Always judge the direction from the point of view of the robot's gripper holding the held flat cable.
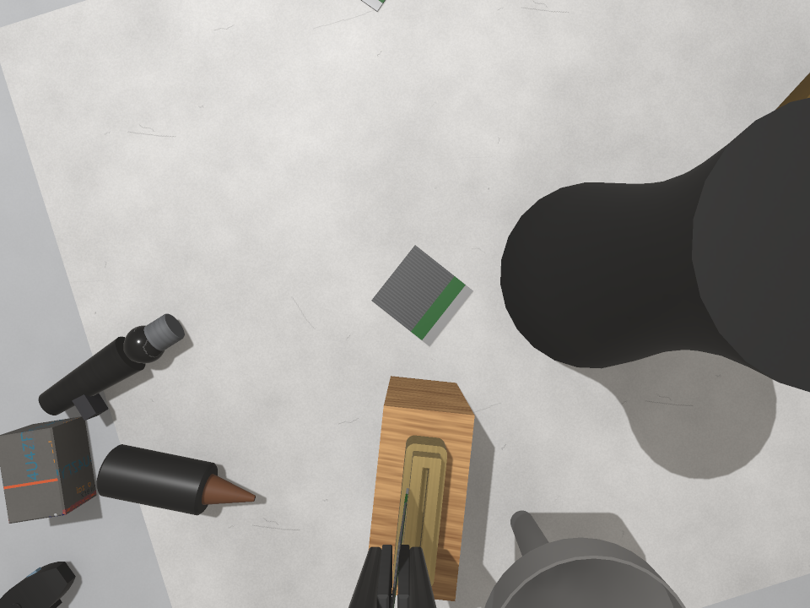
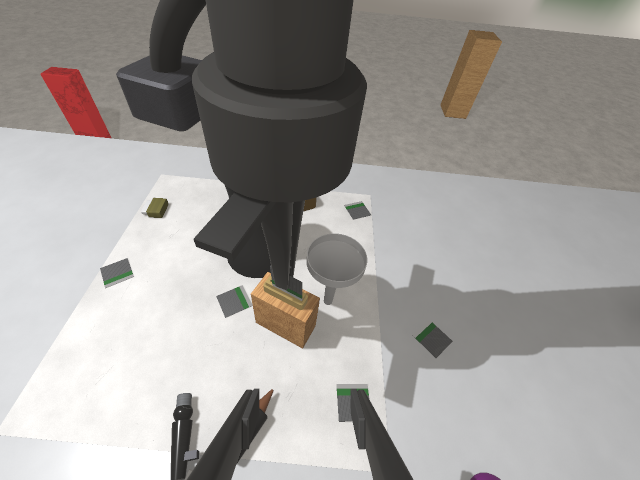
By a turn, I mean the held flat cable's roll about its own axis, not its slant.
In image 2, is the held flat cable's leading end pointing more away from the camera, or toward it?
away

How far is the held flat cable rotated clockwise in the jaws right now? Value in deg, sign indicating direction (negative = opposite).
7

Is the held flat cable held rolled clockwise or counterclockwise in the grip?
clockwise

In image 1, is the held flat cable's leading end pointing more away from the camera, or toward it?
away
